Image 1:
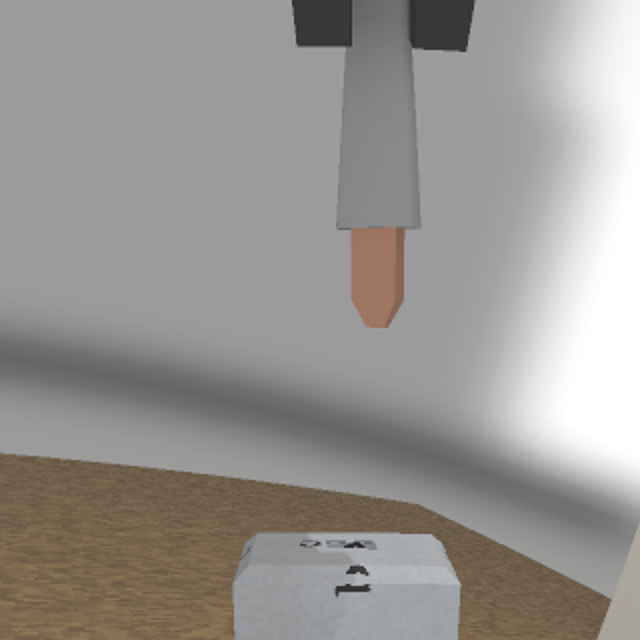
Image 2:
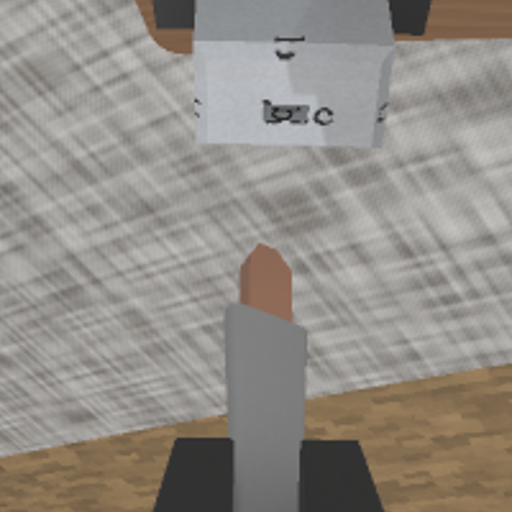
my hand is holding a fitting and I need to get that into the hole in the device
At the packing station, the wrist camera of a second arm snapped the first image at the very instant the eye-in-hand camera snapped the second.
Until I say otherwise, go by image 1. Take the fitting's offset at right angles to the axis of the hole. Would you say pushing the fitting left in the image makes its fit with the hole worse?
No
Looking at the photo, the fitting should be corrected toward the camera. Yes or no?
No
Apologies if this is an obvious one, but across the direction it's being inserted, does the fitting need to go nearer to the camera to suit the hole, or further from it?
further
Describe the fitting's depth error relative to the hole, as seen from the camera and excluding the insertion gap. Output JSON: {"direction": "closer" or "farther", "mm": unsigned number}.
{"direction": "closer", "mm": 1.1}
